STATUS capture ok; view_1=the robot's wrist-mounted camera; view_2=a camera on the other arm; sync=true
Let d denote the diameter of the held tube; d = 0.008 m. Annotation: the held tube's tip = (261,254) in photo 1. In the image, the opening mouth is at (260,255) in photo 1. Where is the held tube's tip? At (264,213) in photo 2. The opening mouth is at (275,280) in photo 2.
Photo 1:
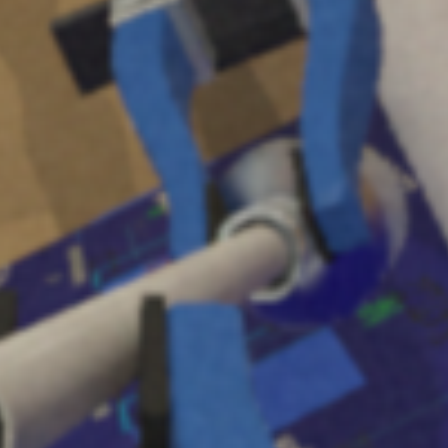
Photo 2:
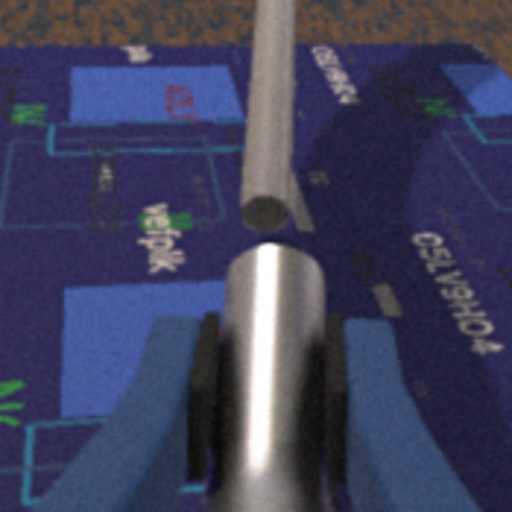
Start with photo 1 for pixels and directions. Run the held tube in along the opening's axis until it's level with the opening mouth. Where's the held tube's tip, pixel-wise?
(271,248)
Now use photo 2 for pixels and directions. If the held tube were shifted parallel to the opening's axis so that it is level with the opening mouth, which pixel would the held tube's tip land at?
(261,278)
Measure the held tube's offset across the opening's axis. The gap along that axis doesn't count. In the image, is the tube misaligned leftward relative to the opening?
Yes
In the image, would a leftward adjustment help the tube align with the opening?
No
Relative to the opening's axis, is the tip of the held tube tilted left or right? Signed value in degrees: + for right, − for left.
0
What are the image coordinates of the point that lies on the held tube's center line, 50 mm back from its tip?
(275,32)
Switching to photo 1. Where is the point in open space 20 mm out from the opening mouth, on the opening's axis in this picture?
(243,265)
